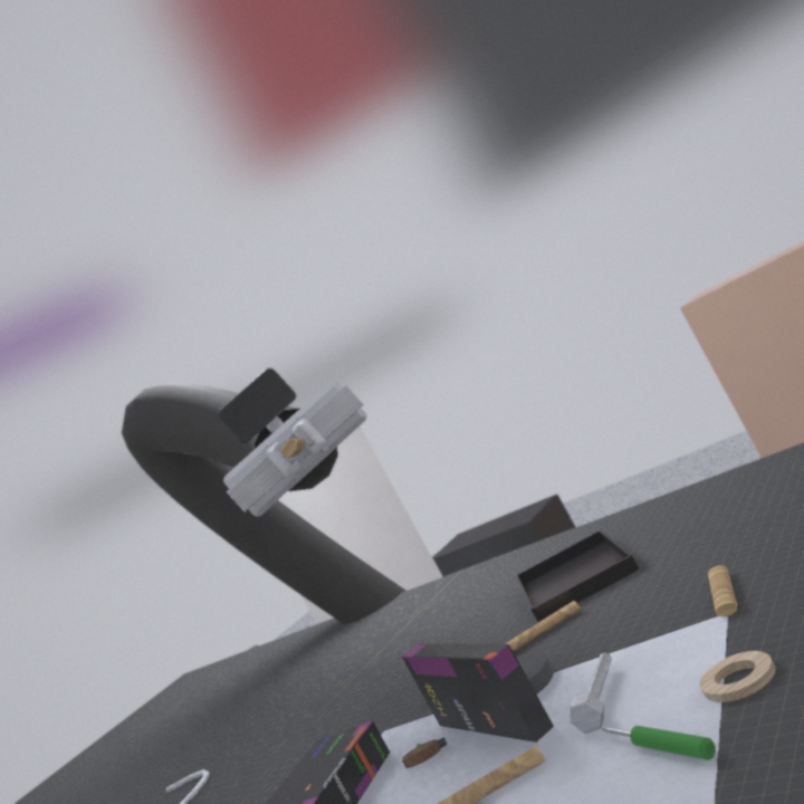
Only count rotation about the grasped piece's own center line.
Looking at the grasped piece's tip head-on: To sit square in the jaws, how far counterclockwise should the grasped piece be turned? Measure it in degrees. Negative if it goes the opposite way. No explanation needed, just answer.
-16
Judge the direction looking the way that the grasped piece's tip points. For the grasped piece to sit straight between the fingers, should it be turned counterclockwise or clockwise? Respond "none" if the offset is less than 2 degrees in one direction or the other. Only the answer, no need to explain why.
Counterclockwise
